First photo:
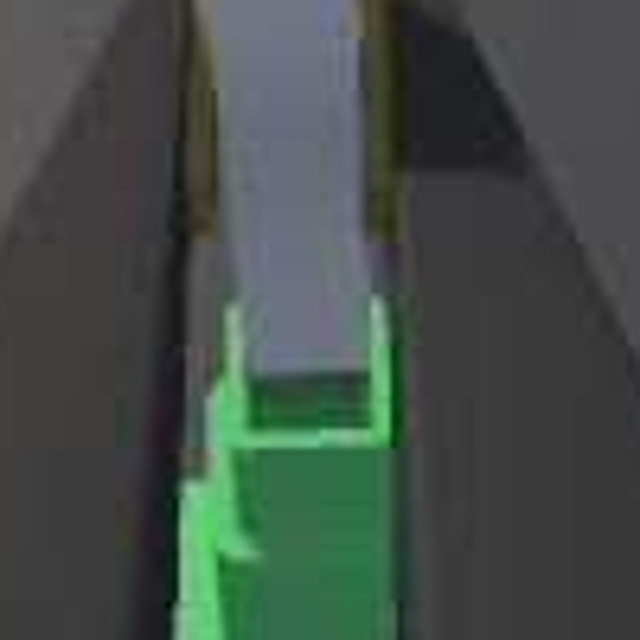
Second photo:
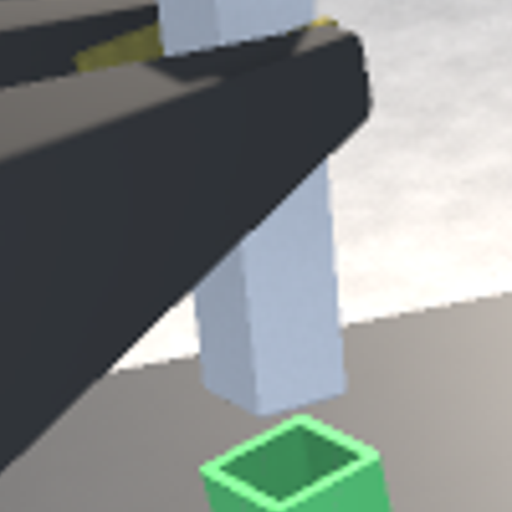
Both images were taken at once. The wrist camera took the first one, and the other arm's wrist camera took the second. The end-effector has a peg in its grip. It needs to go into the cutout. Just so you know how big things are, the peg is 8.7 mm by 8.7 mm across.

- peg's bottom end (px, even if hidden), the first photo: (309, 327)
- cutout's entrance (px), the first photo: (308, 371)
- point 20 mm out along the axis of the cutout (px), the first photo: (307, 226)
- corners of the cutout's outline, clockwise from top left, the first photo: (243, 318), (367, 312), (376, 427), (246, 433)
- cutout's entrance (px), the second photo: (289, 462)
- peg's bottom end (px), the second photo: (275, 395)
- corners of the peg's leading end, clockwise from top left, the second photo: (212, 392), (288, 372), (338, 397), (261, 418)
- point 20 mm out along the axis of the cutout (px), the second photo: (236, 241)
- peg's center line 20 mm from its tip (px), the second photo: (250, 148)
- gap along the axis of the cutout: 6 mm
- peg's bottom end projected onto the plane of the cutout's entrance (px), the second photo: (291, 462)
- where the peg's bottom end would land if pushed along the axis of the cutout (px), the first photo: (309, 370)

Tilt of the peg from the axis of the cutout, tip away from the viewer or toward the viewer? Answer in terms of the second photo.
toward

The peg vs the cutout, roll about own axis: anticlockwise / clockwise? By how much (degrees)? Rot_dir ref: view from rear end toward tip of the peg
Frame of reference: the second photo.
3 degrees clockwise

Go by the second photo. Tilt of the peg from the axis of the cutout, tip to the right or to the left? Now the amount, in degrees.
8 degrees left
